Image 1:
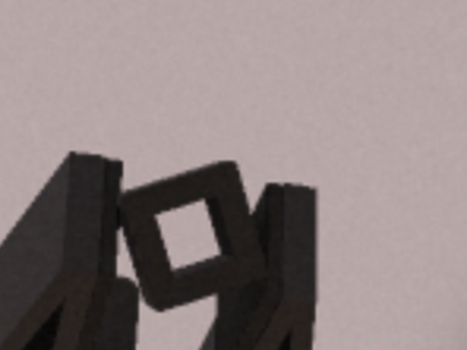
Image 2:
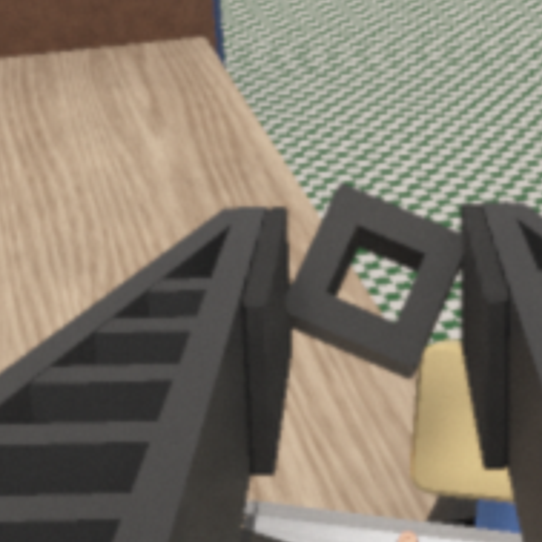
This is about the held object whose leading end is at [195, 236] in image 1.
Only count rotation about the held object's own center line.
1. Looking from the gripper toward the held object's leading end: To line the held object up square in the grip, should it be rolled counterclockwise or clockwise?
counterclockwise

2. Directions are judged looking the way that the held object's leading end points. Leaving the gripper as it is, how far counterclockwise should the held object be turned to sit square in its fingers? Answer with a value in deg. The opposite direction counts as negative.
25

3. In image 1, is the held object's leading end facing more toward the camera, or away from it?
toward

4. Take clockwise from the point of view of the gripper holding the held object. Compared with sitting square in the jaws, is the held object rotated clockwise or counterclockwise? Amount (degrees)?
25° clockwise
